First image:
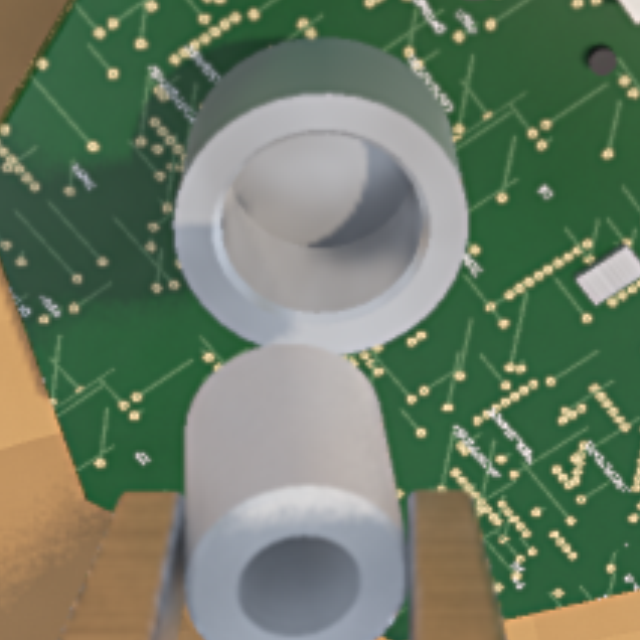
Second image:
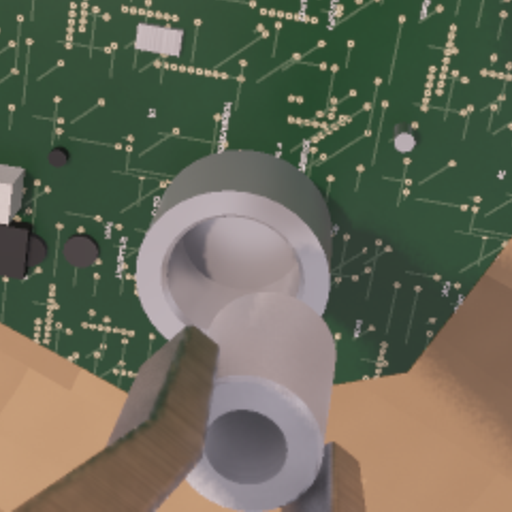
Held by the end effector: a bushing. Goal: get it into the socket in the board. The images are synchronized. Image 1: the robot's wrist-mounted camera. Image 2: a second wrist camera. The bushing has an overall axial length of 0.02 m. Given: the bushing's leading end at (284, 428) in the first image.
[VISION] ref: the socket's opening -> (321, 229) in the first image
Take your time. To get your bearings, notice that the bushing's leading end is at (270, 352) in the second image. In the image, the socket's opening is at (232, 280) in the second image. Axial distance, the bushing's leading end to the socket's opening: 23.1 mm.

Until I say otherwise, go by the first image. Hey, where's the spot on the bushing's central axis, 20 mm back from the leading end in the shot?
(299, 585)

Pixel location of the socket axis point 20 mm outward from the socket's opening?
(322, 335)

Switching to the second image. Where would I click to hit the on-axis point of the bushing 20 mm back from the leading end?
(245, 446)

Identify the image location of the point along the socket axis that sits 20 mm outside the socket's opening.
(215, 355)

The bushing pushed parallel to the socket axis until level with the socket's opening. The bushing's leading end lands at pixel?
(282, 265)

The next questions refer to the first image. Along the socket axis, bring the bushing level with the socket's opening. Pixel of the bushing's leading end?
(289, 294)

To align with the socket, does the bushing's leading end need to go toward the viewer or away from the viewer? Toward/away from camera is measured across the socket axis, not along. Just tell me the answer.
toward
